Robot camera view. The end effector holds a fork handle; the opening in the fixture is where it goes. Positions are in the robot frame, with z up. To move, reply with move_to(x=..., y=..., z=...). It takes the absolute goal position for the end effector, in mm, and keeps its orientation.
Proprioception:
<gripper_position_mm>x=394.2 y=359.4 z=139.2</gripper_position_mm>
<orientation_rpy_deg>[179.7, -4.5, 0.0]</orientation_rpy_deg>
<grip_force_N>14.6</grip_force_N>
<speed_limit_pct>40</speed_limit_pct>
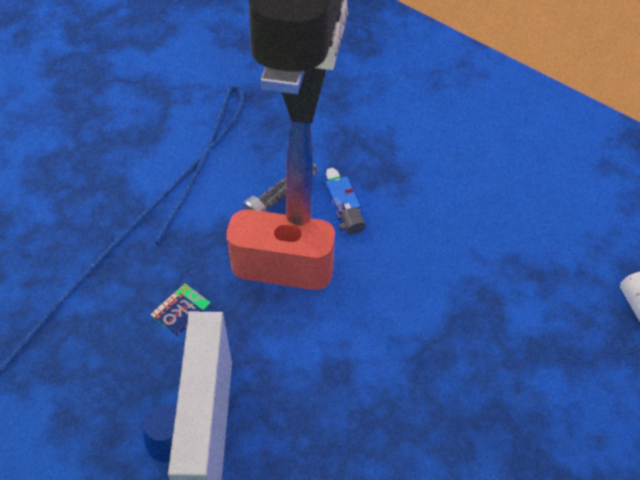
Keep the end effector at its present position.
move_to(x=394.2, y=359.4, z=139.2)
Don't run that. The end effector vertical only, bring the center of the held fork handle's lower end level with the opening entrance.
move_to(x=394.2, y=359.4, z=137.5)
